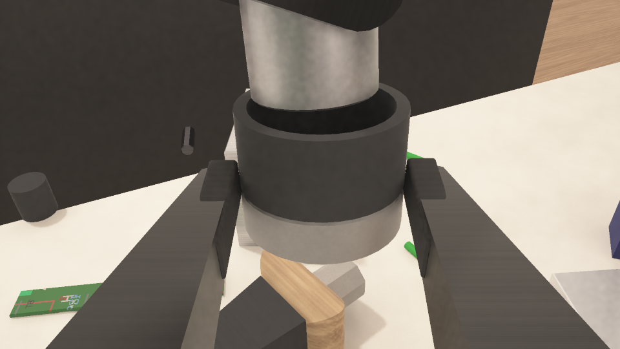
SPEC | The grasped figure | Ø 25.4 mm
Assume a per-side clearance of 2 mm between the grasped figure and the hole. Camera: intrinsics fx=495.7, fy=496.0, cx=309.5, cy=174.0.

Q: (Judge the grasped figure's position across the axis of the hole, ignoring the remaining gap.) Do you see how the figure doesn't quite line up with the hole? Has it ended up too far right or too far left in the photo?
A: It's ended up too far left.
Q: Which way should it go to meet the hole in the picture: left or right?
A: Right
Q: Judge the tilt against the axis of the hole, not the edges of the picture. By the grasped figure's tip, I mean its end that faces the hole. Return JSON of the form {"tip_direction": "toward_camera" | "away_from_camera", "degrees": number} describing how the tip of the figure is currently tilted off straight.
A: {"tip_direction": "toward_camera", "degrees": 3.6}
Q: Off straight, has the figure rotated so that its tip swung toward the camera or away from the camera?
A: Toward the camera
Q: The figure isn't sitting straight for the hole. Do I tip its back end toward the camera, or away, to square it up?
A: Toward
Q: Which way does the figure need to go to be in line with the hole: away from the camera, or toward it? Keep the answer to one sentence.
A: It needs to go toward the camera.
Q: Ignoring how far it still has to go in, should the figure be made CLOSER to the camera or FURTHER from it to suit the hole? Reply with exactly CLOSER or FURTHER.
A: CLOSER
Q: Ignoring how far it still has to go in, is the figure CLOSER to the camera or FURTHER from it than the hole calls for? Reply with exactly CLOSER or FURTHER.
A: FURTHER
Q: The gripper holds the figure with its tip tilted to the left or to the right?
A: The tip is tilted to the right.
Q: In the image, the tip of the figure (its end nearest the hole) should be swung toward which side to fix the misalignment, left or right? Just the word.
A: left
